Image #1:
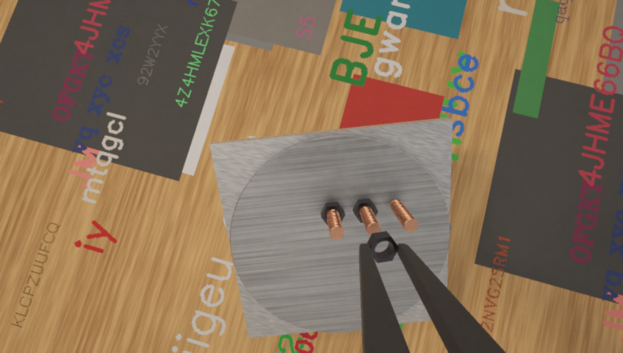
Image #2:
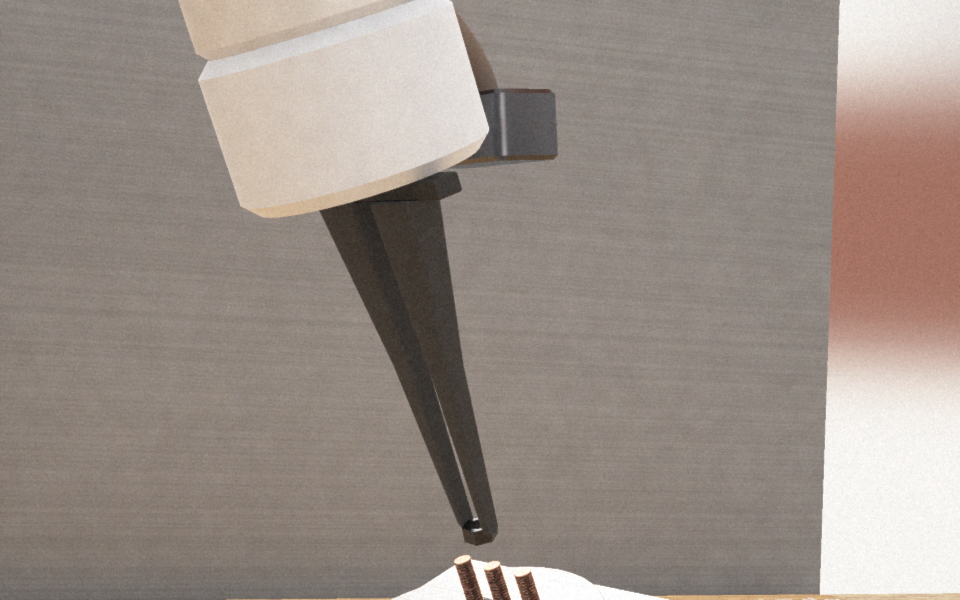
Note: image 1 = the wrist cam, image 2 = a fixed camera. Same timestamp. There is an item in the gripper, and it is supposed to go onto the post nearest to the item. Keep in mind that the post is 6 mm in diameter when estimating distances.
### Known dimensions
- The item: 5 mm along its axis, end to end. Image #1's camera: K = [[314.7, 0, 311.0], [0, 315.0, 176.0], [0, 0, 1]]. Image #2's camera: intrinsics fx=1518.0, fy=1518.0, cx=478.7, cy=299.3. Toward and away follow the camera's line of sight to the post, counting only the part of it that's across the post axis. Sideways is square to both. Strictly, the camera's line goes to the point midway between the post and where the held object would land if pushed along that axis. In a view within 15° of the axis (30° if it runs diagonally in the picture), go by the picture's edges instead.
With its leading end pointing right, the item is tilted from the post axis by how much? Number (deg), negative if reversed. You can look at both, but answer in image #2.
-5.6
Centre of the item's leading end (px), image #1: (379, 243)
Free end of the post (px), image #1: (373, 229)
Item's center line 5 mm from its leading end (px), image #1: (384, 249)
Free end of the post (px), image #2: (491, 565)
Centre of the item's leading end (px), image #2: (481, 538)
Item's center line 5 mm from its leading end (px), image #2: (478, 524)
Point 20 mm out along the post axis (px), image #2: (473, 509)
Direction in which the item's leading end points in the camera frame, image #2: [0.18, 0.94, 0.29]
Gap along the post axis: 10.0 mm
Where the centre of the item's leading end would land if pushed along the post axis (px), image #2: (490, 566)
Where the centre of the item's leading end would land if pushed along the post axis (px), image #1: (374, 231)
